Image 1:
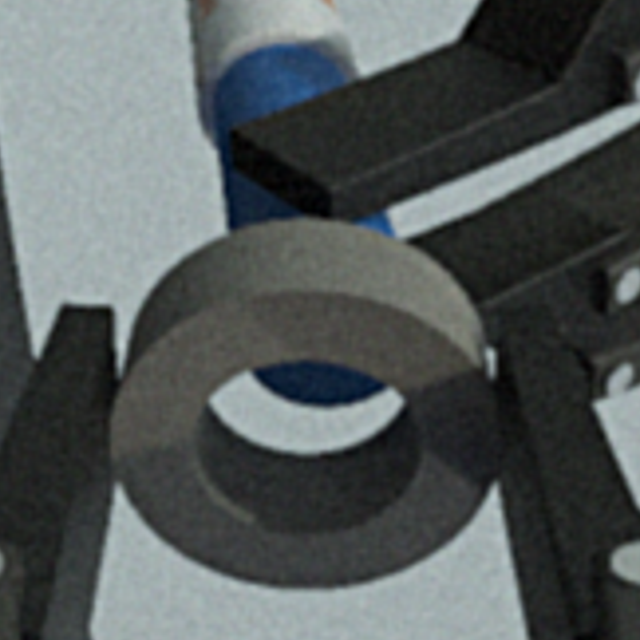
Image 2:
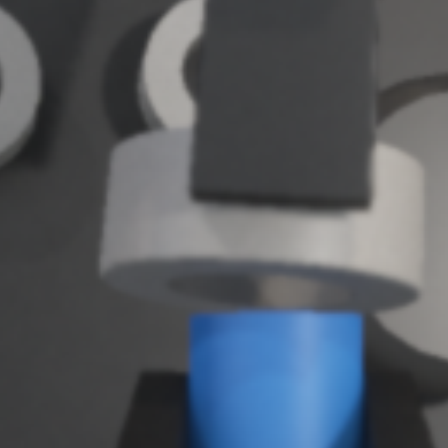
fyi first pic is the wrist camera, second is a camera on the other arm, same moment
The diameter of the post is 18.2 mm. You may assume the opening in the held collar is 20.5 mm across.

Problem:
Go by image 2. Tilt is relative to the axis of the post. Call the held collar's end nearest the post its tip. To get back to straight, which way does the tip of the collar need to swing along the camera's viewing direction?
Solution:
Away from the camera
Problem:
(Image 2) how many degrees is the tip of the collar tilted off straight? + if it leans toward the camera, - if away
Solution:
+6.1°
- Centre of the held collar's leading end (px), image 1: x=306, y=370
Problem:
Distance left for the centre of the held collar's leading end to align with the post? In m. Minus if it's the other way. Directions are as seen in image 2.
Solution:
-0.002
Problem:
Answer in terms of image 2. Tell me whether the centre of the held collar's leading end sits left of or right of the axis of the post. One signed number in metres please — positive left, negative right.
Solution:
0.002
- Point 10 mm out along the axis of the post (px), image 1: x=346, y=396
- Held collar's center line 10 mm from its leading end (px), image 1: x=306, y=426
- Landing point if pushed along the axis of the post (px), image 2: x=260, y=318
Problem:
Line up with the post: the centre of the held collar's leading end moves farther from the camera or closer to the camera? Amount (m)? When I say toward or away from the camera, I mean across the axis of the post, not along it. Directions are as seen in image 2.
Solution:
0.003 m closer
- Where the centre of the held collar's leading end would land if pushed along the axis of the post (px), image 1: x=302, y=353
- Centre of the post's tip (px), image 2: x=275, y=317
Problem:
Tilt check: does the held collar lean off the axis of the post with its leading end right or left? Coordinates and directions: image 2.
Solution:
Left
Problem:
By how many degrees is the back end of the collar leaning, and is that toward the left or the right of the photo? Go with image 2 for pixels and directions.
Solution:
3.3°, toward the right.
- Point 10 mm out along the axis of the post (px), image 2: x=275, y=227
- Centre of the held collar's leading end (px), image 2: x=260, y=291
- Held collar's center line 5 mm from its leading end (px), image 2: x=262, y=248
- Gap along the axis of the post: 0.003 m
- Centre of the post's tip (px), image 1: x=332, y=338
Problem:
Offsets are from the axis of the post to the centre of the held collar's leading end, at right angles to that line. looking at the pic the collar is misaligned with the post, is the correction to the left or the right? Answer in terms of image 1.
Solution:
to the right
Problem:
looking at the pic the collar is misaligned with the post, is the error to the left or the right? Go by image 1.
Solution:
to the left
